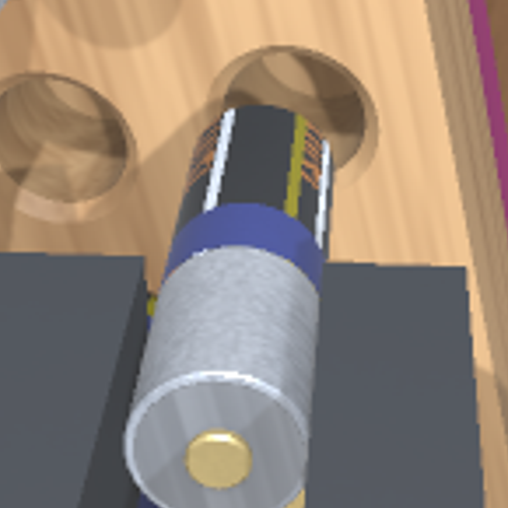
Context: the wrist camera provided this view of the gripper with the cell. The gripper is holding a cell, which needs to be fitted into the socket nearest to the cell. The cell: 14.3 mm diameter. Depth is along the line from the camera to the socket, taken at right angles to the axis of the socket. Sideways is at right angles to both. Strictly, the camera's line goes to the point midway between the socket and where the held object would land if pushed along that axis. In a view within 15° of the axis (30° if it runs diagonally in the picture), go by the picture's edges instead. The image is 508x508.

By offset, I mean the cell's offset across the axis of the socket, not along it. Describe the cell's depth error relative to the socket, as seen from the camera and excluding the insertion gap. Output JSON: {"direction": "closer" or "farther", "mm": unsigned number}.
{"direction": "farther", "mm": 1.2}
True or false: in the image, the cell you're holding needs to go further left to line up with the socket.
False
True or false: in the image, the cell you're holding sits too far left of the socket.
True
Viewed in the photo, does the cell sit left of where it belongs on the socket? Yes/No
Yes
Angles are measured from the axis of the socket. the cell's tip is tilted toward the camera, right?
no
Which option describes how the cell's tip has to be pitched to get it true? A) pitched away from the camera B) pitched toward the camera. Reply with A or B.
B
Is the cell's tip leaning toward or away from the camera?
It's leaning away from the camera.
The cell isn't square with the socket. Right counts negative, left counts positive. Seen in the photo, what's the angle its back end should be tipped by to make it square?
4°
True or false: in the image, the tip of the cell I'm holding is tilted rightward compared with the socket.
False
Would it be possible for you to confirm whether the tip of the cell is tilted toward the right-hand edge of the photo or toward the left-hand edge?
It is tilted toward the left-hand edge.
